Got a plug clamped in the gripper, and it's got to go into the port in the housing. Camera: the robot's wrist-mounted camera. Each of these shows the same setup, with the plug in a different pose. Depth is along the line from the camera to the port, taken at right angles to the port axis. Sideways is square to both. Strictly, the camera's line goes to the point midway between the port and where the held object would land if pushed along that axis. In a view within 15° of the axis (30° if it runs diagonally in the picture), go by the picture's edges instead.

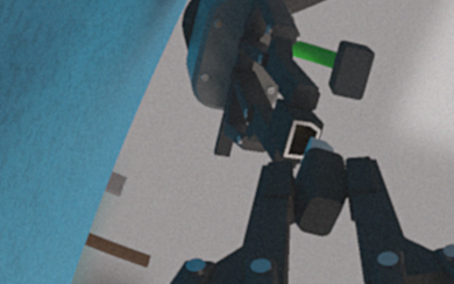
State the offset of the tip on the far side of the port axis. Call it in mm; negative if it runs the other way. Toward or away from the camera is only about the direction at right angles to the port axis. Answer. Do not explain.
+1.2

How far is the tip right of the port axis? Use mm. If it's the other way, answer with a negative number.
+1.1

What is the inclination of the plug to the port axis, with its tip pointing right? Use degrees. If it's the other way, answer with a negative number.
+17

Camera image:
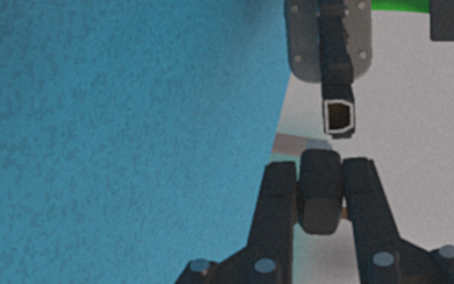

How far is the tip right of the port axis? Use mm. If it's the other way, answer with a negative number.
-9.3

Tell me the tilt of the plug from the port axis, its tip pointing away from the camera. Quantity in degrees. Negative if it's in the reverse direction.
0

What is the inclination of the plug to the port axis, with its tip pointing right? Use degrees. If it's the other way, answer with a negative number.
0

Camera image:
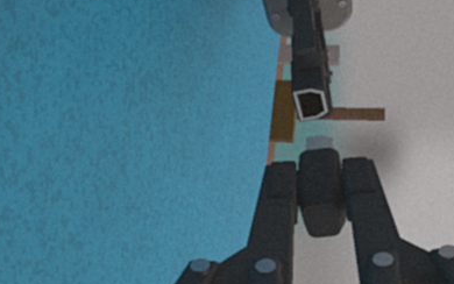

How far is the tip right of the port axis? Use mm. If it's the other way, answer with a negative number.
+2.4

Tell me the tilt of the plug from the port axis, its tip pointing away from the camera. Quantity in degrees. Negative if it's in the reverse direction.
+6

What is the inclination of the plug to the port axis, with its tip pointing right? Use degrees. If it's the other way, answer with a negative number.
+4
